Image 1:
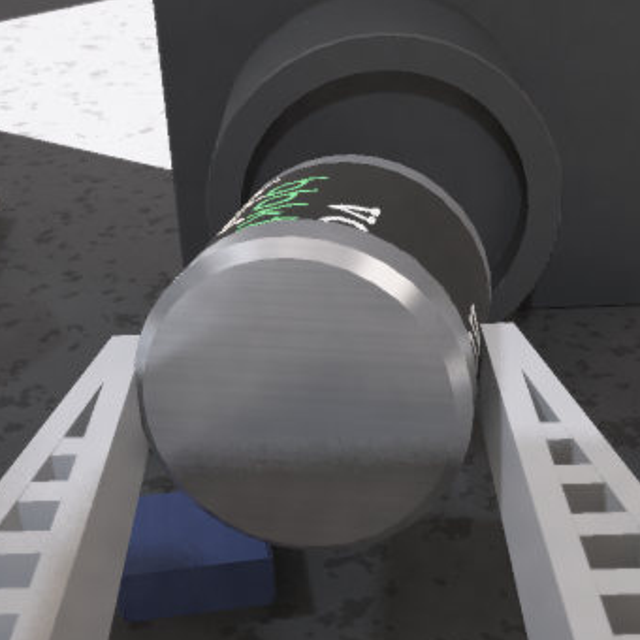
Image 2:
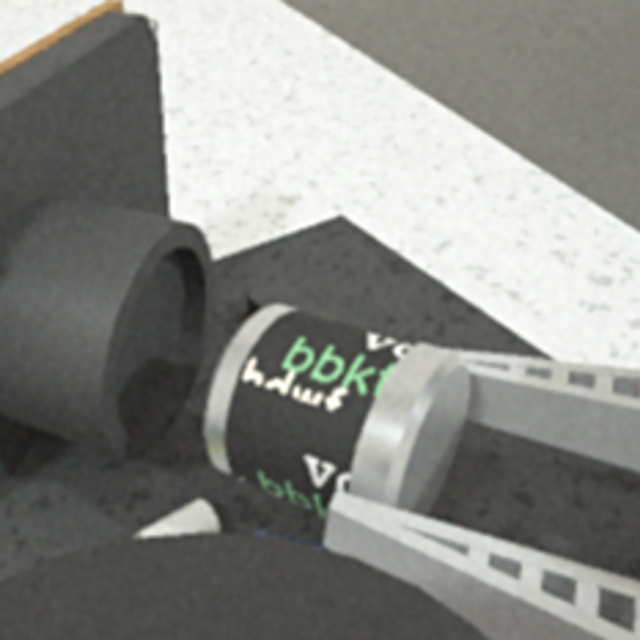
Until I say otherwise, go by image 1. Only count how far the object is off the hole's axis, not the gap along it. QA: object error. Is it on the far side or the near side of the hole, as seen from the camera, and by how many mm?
Far side, 1.0 mm
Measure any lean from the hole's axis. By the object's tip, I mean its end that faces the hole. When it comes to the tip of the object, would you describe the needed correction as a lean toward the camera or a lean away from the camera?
Toward
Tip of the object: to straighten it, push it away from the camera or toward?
Toward
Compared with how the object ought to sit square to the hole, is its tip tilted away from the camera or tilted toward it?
Away from the camera
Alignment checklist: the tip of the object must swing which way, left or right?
left
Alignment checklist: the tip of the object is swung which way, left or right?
right
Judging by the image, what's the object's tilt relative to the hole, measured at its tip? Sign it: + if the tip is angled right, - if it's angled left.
10°
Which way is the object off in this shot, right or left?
It's off to the left.
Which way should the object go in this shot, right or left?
It should go right.
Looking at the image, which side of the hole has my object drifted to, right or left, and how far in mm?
Left, 5.8 mm
